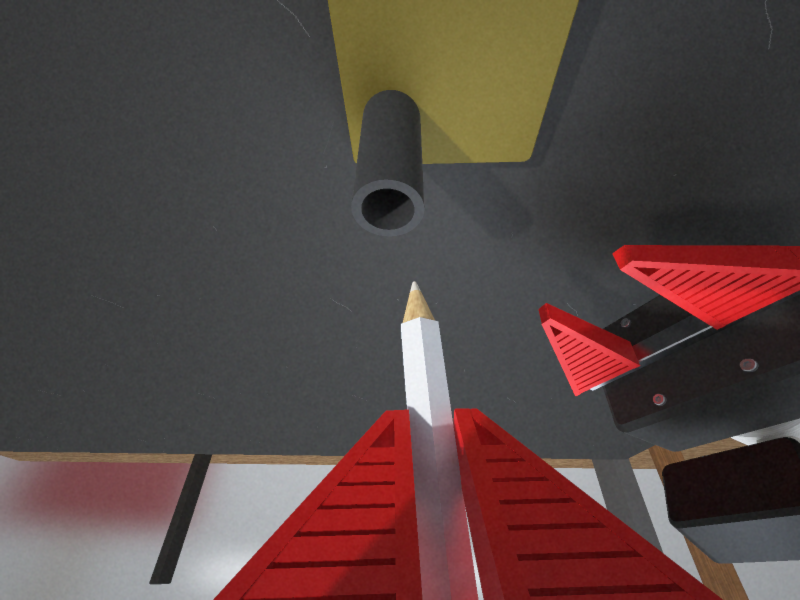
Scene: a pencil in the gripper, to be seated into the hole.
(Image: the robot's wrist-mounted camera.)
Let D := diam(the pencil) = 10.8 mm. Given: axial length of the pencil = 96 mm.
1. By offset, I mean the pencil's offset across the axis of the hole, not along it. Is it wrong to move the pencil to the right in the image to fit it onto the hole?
Yes

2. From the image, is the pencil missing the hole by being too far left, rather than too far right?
No

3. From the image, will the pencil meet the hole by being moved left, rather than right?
Yes

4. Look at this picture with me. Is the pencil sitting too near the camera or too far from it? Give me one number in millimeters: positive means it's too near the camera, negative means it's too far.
+2.3 mm

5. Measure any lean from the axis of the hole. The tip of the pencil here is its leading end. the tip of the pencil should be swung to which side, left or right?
right

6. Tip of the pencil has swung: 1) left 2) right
1

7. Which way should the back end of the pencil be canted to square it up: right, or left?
It should be canted left.
